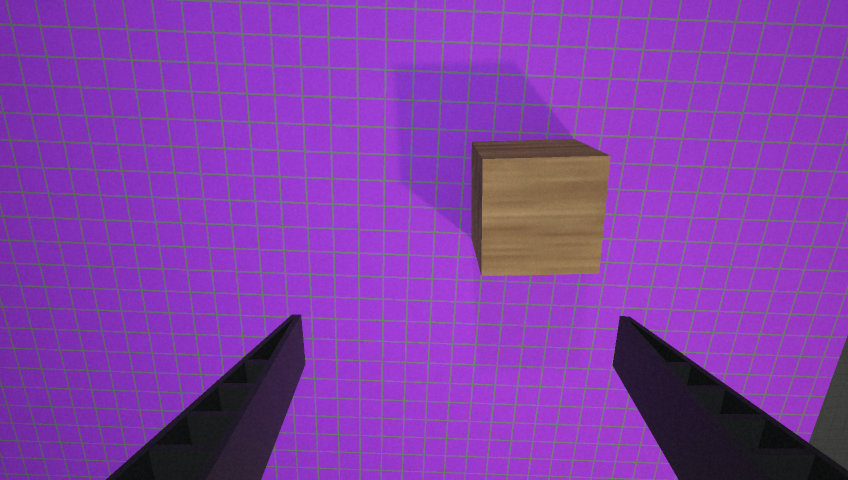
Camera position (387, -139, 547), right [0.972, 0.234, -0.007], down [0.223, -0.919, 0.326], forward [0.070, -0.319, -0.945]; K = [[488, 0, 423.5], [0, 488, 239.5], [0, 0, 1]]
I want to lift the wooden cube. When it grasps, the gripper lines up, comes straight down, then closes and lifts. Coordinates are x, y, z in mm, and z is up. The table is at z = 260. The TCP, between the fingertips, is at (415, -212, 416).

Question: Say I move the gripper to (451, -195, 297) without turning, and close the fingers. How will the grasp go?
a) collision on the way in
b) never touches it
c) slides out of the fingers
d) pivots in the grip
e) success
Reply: e

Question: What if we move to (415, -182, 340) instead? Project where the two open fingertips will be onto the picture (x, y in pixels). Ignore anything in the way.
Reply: (356, 187) and (576, 188)

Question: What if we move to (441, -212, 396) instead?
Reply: (393, 324) and (666, 325)

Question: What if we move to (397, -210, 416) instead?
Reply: (244, 320) and (561, 321)
